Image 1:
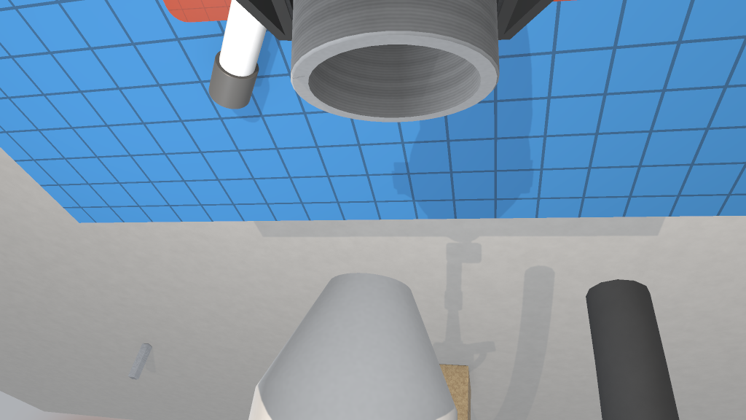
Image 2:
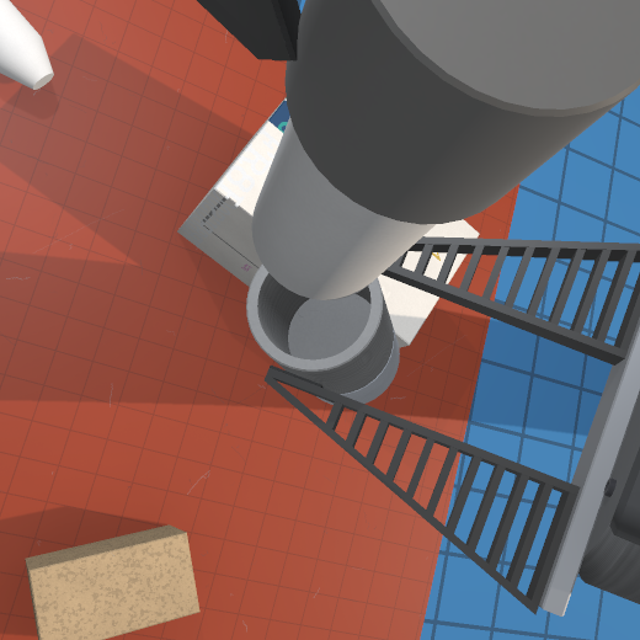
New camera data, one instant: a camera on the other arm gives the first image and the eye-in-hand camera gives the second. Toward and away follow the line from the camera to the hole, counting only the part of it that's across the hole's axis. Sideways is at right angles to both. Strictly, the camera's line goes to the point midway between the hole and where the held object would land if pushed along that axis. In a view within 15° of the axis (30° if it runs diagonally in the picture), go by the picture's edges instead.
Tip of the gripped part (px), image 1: x=370, y=289
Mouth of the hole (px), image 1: x=393, y=87
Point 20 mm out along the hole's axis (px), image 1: x=394, y=198
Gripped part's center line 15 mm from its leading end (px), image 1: x=357, y=388
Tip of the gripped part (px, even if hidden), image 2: x=307, y=253
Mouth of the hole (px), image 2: x=314, y=303
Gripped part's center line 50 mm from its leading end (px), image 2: x=362, y=174
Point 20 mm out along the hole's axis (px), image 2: x=300, y=283
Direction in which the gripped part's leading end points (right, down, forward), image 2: [-0.32, 0.15, 0.94]
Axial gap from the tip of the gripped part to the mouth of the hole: 3.5 cm
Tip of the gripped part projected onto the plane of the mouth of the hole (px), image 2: x=330, y=294
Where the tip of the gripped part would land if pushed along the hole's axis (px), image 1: x=371, y=80

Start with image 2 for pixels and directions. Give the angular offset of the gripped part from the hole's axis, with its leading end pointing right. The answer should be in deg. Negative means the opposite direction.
-16.1

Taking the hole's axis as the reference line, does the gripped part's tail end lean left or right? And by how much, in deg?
Right, 16.1°

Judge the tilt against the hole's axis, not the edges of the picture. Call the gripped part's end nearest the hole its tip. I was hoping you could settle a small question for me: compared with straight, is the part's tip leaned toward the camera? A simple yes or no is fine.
No

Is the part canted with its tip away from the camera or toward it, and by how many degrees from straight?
Tip away from the camera, 12.2°

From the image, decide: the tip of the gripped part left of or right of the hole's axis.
Right

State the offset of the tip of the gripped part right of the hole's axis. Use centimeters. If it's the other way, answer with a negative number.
0.5
